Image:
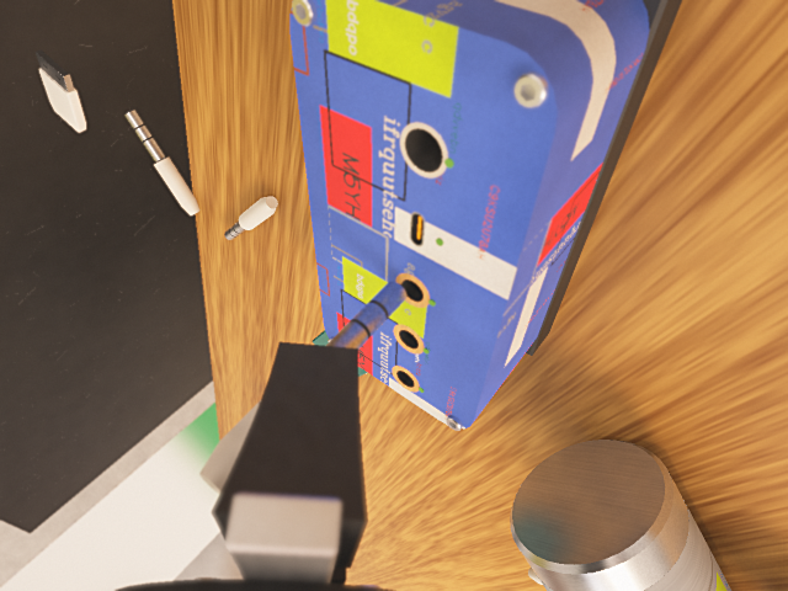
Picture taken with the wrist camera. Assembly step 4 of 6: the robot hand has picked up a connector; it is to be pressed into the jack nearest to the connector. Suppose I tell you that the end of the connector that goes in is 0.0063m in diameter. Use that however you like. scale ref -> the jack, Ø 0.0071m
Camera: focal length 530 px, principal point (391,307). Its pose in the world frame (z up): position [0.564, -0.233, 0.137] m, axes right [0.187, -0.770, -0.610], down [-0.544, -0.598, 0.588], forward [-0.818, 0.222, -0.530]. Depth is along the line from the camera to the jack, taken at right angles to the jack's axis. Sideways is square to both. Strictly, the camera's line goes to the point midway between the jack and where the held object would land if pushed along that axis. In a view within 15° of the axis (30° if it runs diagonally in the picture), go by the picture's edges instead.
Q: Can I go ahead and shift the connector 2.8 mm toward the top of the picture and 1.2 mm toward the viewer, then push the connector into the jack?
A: Not yet. That move goes the wrong way. Swing the connector's rear end 2 degrees toward the top of the picture, pivoting on its tip. Move the connector 2.8 mm toward the bottom of the picture and 1.2 mm toward the viewer. Then guide it straight in.
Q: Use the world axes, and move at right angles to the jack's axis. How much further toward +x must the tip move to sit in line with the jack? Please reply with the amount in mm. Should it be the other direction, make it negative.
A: +0.4
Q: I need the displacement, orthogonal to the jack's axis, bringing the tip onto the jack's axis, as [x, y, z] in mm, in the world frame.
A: [0.4, -3.0, 0.0]
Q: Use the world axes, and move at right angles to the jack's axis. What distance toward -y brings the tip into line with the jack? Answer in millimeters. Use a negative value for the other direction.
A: +3.0
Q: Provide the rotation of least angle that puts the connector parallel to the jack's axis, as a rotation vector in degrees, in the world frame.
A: [-2, 0, 0]
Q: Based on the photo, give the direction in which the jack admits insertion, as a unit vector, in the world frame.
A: [0.00, 0.00, -1.00]
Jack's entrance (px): (412,290)
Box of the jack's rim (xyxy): [401, 279, 423, 301]
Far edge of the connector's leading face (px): (395,292)
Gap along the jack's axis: 1.9 mm
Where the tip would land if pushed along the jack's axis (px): (403,284)
